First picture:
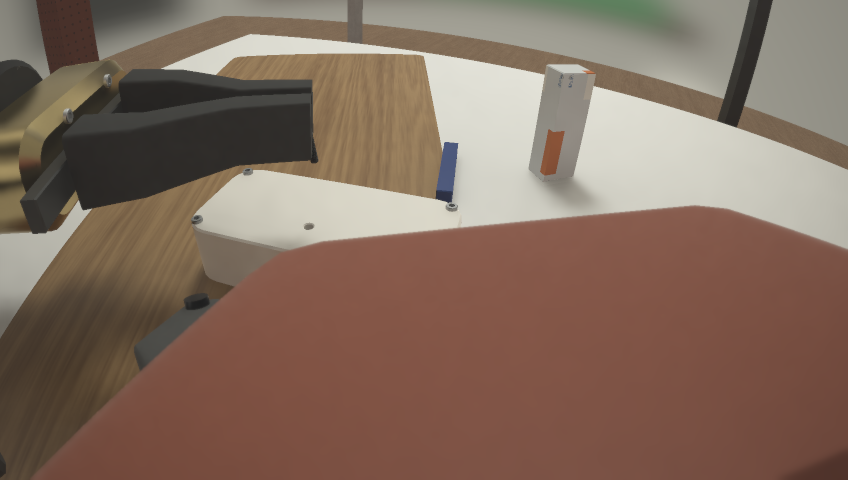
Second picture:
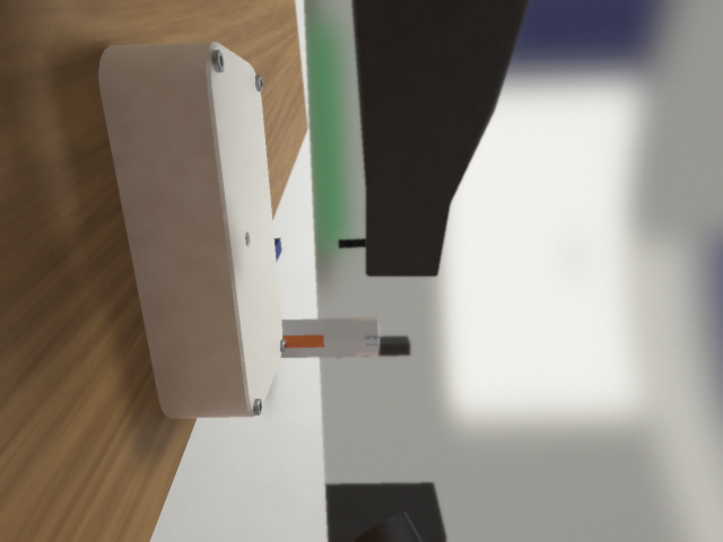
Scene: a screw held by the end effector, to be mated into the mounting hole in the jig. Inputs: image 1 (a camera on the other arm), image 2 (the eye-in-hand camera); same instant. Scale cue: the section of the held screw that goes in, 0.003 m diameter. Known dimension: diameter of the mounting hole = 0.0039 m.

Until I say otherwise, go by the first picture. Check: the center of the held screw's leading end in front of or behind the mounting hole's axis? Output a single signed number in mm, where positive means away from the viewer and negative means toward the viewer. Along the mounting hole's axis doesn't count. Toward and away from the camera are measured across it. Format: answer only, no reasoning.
1.7

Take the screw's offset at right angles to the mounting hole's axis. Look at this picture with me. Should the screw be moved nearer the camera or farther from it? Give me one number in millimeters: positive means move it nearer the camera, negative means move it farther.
+1.7 mm

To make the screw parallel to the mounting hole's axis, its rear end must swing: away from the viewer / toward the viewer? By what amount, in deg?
8° away
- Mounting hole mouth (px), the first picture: (308,226)
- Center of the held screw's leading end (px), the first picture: (314,161)
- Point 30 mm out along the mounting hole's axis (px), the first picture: (302,157)
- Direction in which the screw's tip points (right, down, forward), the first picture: [0.05, 0.69, 0.72]
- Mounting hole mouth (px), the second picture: (247,239)
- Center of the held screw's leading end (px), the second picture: (339,244)
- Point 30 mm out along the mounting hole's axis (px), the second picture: (347,236)
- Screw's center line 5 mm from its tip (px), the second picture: (355,243)
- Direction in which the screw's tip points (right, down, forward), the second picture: [-0.98, 0.03, 0.21]
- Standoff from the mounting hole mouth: 27.1 mm
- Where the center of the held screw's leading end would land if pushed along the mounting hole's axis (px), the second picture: (251,246)
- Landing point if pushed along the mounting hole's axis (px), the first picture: (319,222)

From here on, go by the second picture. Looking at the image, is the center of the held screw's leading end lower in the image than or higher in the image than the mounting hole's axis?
Lower

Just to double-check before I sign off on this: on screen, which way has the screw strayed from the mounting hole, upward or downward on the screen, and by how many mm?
Downward, 2.2 mm
